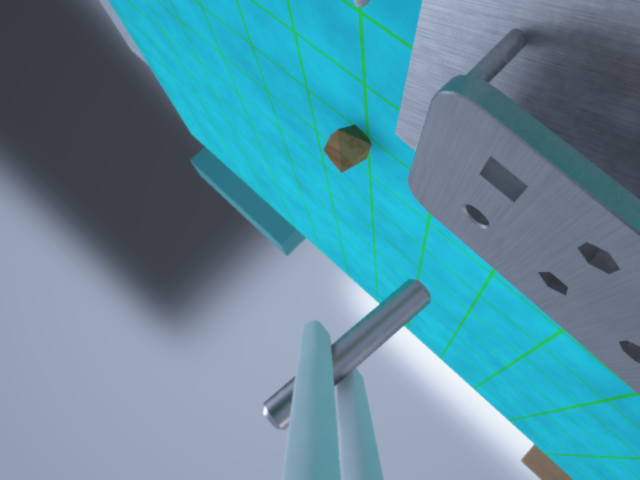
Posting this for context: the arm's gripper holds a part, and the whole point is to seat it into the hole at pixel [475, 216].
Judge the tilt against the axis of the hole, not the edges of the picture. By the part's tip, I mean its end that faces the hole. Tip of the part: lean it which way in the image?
Left
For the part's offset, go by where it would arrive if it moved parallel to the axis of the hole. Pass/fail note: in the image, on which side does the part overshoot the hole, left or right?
Right
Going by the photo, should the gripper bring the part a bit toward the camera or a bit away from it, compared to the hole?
A bit away from the camera, 19.5 mm.
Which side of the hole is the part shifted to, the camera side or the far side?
The camera side, 19.5 mm.
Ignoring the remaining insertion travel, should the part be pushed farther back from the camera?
Yes.
